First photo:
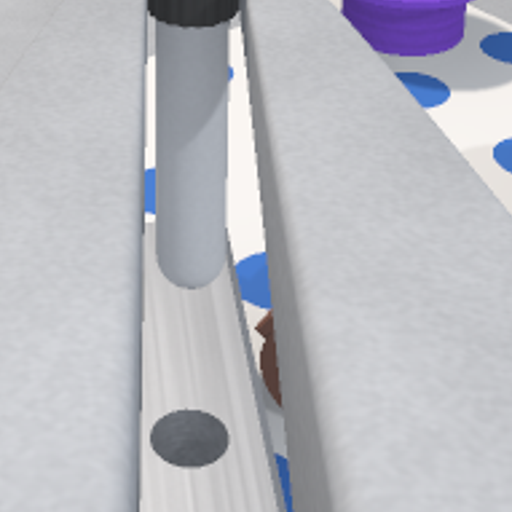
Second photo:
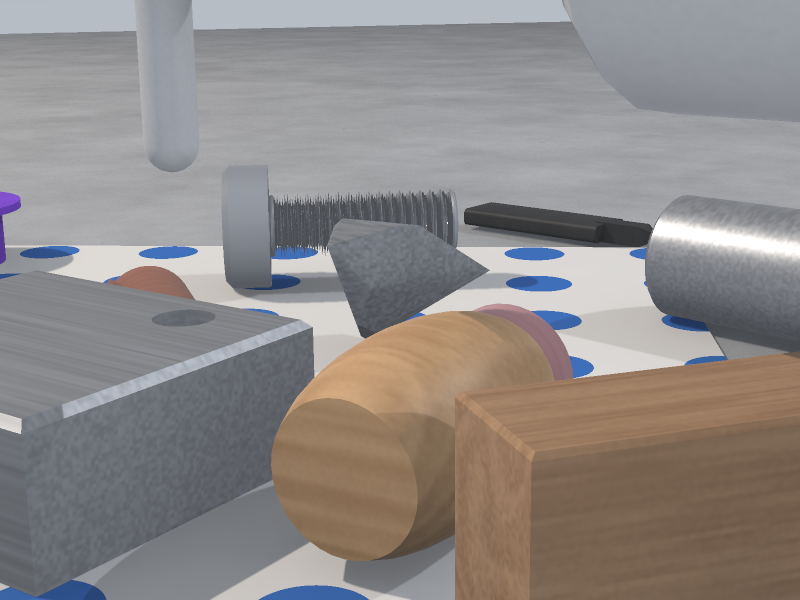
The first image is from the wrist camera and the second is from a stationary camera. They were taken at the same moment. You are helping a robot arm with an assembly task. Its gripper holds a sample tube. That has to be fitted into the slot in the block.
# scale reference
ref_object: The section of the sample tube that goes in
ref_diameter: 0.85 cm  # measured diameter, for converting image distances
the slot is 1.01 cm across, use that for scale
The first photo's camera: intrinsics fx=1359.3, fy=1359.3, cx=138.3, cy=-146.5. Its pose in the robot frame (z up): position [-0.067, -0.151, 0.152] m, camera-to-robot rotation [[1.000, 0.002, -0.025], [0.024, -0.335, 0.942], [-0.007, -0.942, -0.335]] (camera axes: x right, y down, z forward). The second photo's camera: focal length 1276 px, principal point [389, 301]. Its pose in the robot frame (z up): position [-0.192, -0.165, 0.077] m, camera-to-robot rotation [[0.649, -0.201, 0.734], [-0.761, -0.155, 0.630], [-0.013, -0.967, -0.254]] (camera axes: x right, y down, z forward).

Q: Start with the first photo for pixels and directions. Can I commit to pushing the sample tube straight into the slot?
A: Yes. It's lined up and straight, so push it straight in.
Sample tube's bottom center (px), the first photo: [190, 281]
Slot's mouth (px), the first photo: [189, 437]
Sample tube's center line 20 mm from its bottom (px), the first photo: [191, 138]
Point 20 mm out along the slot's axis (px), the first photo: [190, 307]
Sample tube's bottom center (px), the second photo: [173, 171]
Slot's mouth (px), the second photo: [183, 317]
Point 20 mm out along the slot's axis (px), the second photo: [176, 193]
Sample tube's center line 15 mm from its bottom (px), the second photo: [167, 73]
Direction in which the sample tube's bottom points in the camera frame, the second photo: [0.01, 0.97, 0.25]
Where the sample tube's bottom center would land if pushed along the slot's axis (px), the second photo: [181, 317]
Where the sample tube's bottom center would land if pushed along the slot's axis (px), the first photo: [189, 434]
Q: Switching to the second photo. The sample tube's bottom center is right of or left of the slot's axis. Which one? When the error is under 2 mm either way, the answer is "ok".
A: ok
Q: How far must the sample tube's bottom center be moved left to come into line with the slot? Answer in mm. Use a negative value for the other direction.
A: -0.4
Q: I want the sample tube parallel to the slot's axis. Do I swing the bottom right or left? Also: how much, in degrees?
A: 0.1° left
